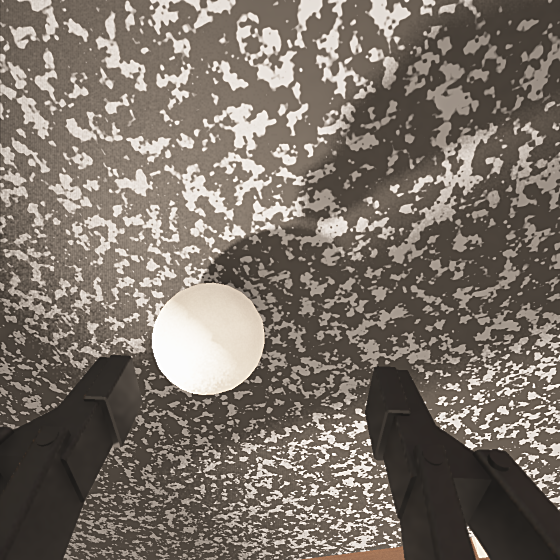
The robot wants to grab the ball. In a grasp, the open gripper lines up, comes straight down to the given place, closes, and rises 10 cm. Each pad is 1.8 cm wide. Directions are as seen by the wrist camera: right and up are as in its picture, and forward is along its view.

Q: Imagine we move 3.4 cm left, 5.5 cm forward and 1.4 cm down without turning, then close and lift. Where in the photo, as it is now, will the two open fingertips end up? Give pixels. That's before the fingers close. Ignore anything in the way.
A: (112, 377) and (267, 384)

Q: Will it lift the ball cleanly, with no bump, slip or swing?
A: No

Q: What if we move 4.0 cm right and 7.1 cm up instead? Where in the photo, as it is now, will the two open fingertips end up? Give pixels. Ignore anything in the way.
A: (262, 158) and (495, 165)

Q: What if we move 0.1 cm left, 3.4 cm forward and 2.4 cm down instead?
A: (168, 414) and (346, 422)
